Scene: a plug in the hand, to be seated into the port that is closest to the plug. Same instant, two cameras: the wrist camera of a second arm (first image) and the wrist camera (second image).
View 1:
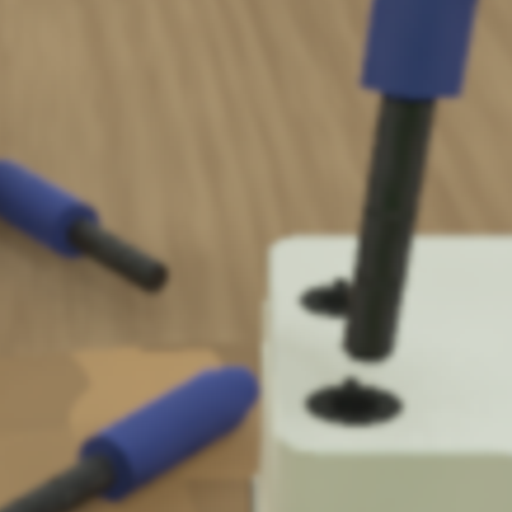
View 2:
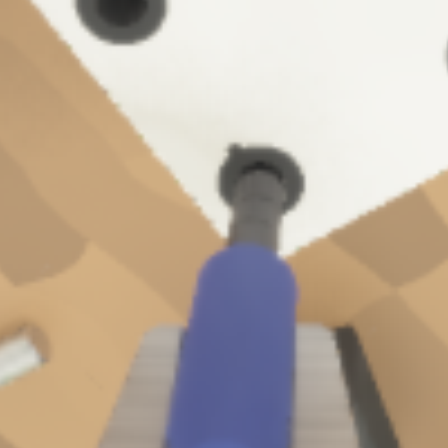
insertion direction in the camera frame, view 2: [0.00, -0.51, 0.86]
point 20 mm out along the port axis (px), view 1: (367, 240)
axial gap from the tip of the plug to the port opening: 5.2 mm
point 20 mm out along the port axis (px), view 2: (254, 267)
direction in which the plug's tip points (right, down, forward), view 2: [0.00, -0.36, 0.93]
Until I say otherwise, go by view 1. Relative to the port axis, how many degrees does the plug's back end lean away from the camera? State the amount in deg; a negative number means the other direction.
9
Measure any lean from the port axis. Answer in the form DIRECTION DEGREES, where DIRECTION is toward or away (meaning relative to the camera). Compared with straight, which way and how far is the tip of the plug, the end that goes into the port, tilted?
toward 9
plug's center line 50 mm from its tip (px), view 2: (235, 377)
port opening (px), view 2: (260, 183)
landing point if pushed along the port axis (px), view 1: (362, 399)
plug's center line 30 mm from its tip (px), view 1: (410, 89)
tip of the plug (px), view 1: (366, 358)
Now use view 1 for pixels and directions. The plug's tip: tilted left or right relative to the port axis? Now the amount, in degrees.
left, 4°
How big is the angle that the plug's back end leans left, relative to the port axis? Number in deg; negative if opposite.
-4
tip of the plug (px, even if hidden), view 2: (259, 191)
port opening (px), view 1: (353, 405)
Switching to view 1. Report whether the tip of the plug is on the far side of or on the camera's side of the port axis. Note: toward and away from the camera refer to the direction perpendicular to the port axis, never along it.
far side
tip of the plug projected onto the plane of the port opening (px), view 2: (261, 170)
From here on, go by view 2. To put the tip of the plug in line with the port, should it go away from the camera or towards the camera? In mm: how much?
away, 1.9 mm
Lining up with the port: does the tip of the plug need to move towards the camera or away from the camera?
away
